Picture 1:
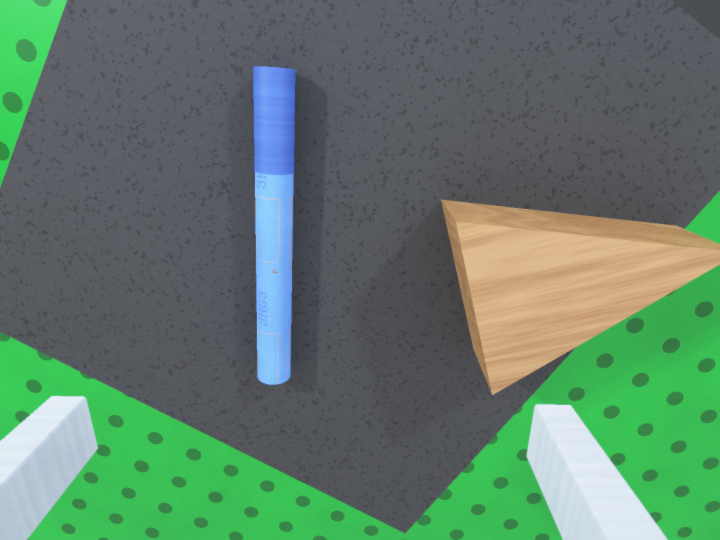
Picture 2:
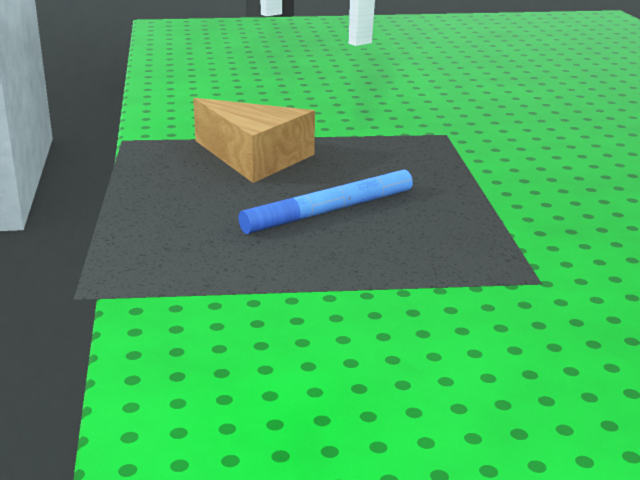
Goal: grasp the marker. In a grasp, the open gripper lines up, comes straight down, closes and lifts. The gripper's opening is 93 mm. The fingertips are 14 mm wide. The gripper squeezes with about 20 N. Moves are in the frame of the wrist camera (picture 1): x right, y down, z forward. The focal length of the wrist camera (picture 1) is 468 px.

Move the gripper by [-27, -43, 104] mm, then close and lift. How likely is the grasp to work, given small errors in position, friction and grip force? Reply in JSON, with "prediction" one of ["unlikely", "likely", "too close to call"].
{"prediction": "too close to call"}
